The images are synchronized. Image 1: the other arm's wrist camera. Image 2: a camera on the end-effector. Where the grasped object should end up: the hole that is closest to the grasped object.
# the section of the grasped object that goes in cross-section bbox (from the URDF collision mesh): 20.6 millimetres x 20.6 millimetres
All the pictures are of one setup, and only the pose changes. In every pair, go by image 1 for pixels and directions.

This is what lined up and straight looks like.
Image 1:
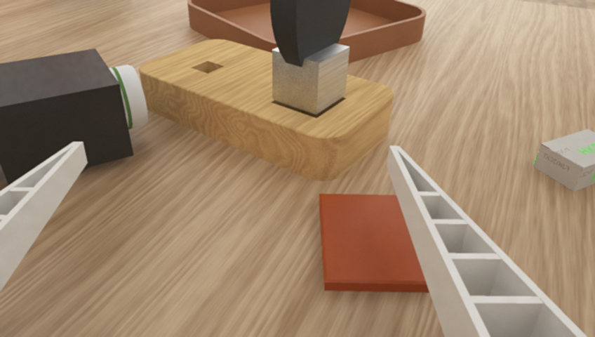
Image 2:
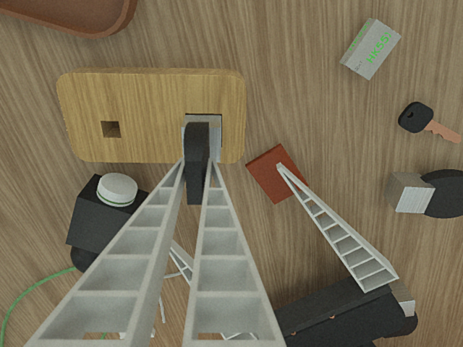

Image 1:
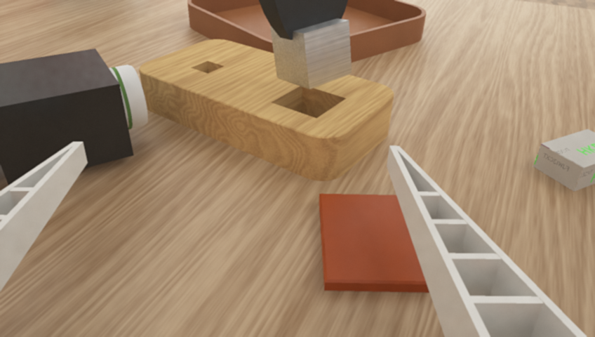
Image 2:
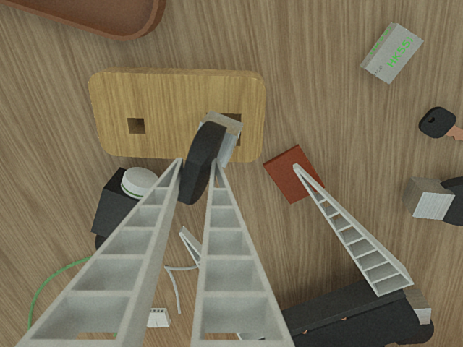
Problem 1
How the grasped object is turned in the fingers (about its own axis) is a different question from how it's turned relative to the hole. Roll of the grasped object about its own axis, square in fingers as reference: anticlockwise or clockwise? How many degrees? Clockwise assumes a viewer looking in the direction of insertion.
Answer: Clockwise, 17°

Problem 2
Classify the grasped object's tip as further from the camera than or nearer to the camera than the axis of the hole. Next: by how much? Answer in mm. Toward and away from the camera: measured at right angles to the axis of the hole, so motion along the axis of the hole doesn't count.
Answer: Further, 2.1 mm

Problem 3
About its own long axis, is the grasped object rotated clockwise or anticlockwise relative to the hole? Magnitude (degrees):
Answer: Clockwise, 17°

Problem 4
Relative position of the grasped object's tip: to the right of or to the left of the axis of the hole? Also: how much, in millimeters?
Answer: Right, 1.5 mm

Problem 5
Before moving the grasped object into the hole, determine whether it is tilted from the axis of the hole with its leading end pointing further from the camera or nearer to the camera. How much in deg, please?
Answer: Nearer, 5°

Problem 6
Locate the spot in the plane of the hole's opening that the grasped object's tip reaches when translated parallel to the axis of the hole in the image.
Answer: (312, 98)

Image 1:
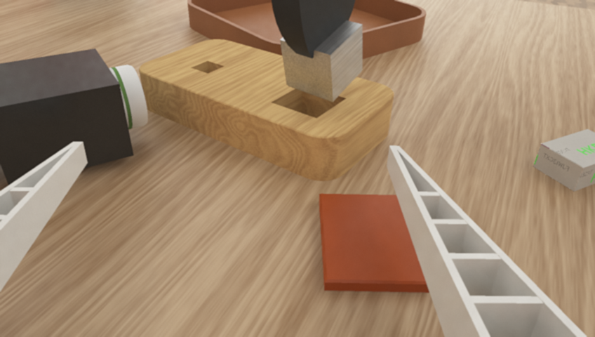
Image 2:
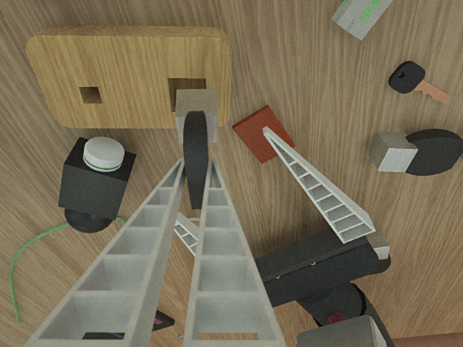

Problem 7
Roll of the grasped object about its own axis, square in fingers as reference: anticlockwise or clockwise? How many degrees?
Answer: Clockwise, 1°

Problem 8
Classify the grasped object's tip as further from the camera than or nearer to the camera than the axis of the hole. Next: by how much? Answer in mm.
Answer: Nearer, 2.3 mm

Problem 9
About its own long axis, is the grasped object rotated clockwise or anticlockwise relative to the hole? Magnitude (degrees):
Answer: 0°

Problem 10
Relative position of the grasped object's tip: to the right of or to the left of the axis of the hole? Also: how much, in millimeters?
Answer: Right, 5.6 mm

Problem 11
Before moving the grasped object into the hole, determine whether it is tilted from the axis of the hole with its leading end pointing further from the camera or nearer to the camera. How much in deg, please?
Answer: Further, 14°

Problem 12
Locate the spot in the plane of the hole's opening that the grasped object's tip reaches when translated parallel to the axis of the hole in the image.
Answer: (323, 103)

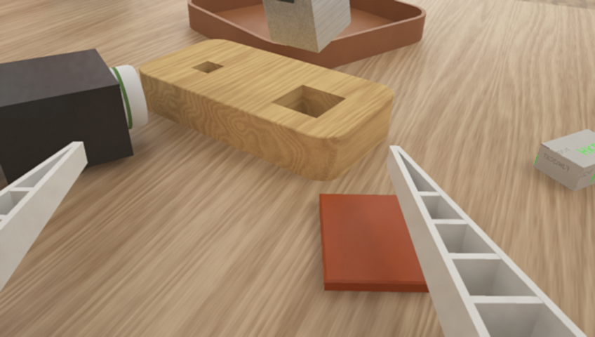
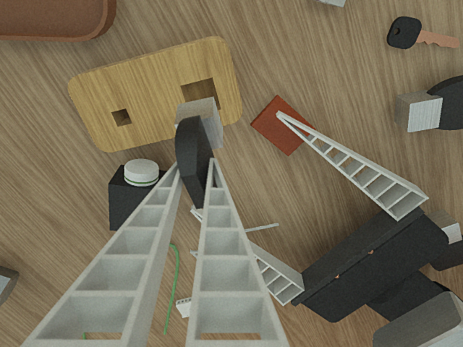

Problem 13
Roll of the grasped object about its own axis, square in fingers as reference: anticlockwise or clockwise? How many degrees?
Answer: Anticlockwise, 14°

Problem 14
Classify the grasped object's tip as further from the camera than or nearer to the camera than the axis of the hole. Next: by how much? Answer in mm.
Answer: Nearer, 2.9 mm

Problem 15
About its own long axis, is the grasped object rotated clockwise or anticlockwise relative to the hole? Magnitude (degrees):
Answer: Clockwise, 1°

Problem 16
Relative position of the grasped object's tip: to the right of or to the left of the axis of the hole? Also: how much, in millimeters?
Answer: Left, 0.2 mm

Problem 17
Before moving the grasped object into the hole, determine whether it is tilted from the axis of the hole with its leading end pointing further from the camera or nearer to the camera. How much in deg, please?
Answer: Further, 12°

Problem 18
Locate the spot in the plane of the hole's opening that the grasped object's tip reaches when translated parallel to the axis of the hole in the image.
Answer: (308, 103)
